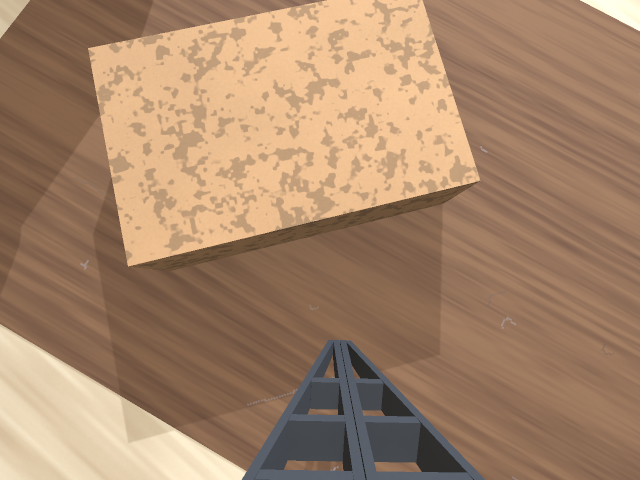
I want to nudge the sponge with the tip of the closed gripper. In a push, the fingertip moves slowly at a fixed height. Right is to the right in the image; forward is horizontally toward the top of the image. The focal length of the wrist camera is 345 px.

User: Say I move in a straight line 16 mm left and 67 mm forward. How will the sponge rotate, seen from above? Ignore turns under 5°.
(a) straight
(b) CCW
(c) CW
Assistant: a

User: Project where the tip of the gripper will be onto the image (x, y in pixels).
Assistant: [289, 137]

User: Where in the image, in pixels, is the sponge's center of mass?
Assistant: [285, 135]

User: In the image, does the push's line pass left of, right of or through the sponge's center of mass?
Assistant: Through it
